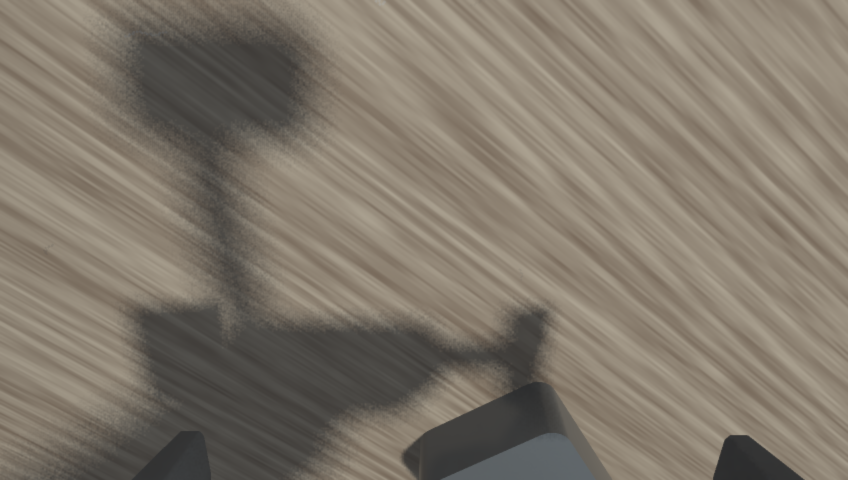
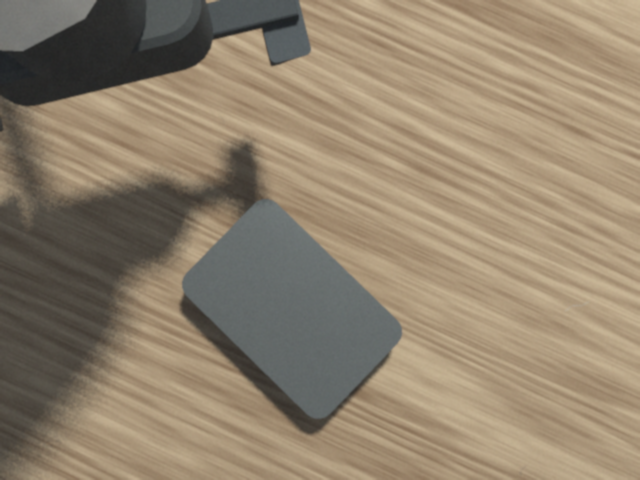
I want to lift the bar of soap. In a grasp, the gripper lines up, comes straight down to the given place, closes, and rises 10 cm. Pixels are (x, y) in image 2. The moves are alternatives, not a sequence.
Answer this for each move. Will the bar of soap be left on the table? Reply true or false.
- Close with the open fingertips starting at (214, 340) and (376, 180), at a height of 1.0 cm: false
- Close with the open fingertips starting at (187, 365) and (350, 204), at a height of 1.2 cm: false
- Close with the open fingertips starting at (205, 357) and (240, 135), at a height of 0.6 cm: true
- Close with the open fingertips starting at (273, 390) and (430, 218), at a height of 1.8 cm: false
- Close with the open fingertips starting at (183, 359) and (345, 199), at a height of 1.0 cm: false
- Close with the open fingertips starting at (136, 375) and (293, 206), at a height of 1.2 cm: false
